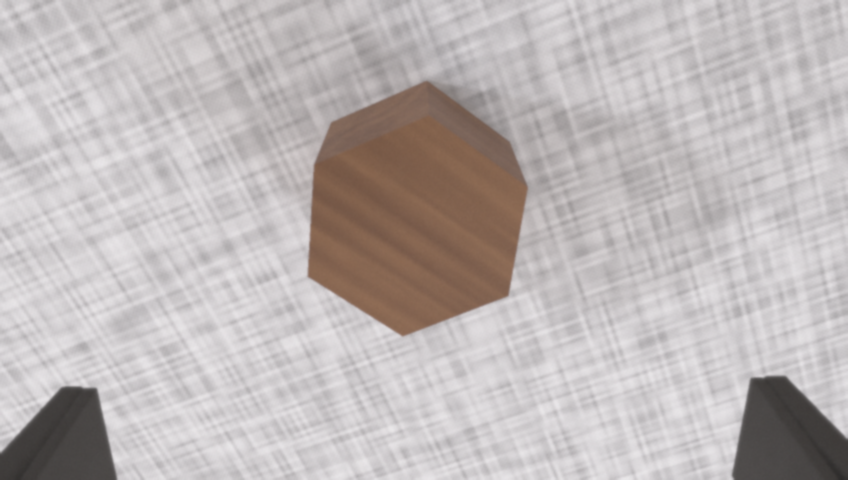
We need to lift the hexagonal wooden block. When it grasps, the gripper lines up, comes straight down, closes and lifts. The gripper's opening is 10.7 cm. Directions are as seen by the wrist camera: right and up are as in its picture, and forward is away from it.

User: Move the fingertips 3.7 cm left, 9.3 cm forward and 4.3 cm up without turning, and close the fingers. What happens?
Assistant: A finger hits the hexagonal wooden block on the way in.

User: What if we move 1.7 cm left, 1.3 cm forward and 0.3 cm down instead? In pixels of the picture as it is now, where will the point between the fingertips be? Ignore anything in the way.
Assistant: [335, 432]

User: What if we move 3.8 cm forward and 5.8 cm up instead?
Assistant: [424, 123]

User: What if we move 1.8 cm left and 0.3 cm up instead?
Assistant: [318, 415]

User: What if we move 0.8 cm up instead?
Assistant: [424, 385]
